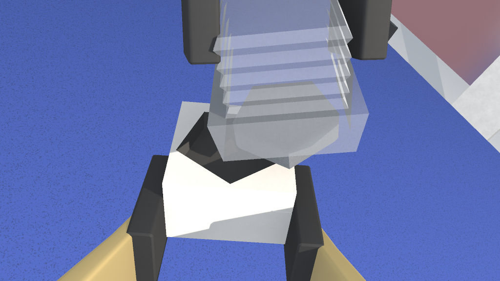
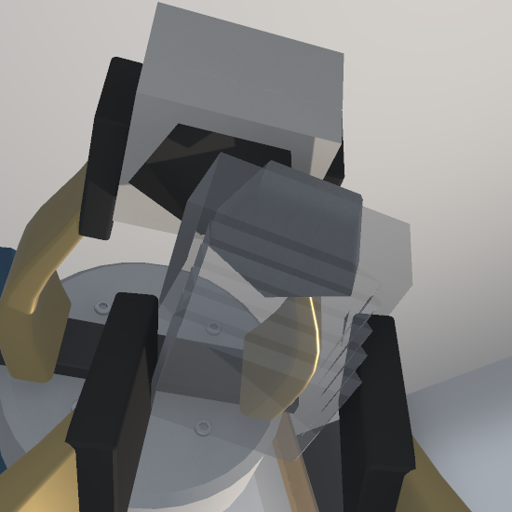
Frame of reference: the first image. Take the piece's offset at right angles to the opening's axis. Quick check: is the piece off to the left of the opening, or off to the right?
It's off to the right.
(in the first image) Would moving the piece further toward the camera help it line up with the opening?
Yes
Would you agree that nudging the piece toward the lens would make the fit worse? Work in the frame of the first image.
No
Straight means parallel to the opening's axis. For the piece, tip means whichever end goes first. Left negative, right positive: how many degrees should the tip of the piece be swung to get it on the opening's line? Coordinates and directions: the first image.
-10.6°
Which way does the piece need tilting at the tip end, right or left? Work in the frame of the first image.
Left
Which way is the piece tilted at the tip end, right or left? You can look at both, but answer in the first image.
Right
